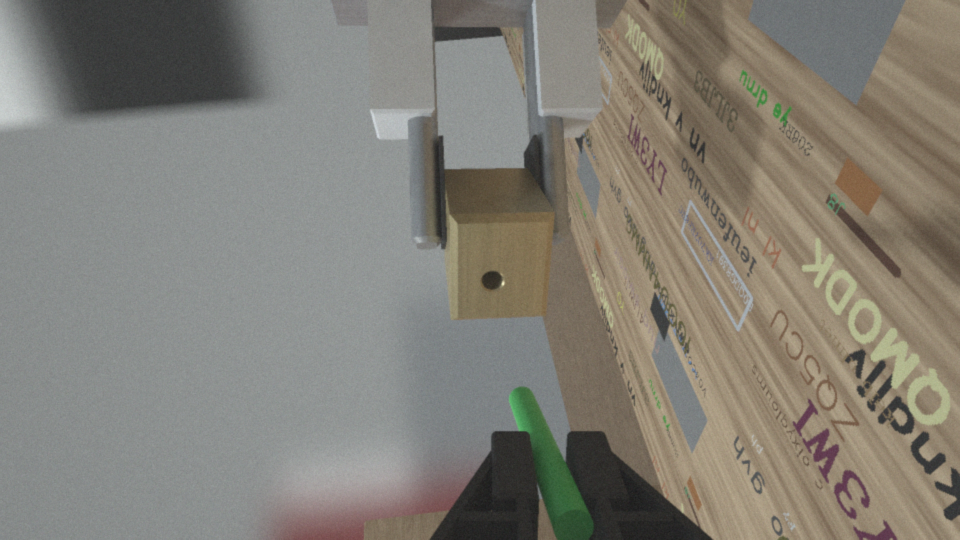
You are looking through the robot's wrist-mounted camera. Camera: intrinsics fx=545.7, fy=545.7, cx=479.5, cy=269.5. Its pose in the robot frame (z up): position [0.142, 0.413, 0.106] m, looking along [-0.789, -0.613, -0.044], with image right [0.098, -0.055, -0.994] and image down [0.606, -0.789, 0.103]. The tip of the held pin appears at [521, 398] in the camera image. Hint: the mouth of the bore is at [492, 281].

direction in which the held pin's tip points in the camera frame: [-0.08, -0.16, 0.98]
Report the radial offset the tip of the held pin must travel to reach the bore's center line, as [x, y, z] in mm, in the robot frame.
[-0.1, 0.3, -0.1]
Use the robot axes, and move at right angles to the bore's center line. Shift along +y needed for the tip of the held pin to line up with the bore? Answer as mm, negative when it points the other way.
0.3
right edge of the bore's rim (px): [502, 278]
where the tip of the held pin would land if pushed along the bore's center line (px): [492, 282]
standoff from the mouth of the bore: 48.9 mm
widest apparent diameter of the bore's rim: 21 px
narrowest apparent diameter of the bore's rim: 18 px
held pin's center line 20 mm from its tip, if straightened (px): [541, 477]
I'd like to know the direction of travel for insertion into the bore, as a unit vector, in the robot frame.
[-0.98, -0.18, 0.01]
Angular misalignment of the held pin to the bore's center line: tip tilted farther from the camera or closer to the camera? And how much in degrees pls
17.6° farther
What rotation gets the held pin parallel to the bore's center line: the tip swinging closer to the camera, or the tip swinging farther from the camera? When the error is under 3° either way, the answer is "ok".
closer
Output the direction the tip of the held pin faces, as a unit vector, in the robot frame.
[-0.88, -0.47, 0.02]
